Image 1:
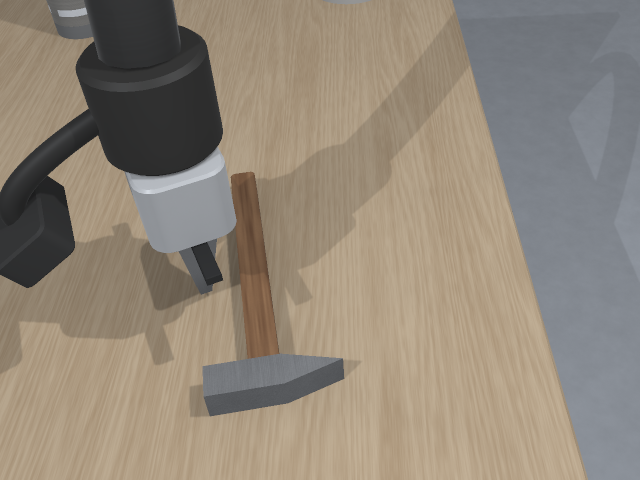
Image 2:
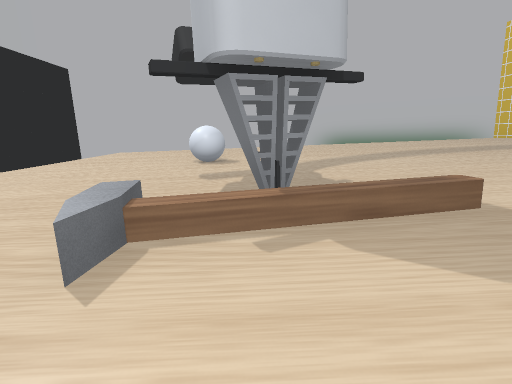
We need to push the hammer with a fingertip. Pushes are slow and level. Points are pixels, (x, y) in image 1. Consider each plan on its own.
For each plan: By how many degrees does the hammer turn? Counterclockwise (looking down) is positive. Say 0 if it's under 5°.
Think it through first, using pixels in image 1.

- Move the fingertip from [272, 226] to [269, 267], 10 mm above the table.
Center of mass: [260, 364]
The line of the push goes through the center of mass.
That leaves almost no lever to turn it.
Answer: 0

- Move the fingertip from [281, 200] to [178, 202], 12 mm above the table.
Center of mass: [260, 364]
Looking along the push, its line passes 149 mm right of the center of mass.
Pushing on the right turns it counterclockwise.
Answer: 22

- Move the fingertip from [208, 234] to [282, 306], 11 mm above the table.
Center of mass: [260, 364]
Looking along the push, its line passes 37 mm left of the center of mass.
Pushing on the left turns it clockwise.
Answer: -31

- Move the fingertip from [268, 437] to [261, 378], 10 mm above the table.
Center of mass: [260, 364]
The line of the push goes through the center of mass.
That leaves almost no lever to turn it.
Answer: 0

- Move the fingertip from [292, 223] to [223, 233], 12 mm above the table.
Center of mass: [260, 364]
Looking along the push, its line passes 120 mm right of the center of mass.
Pushing on the right turns it counterclockwise.
Answer: 14

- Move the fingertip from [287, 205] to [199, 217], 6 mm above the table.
Center of mass: [260, 364]
Looking along the push, its line passes 147 mm right of the center of mass.
Pushing on the right turns it counterclockwise.
Answer: 18
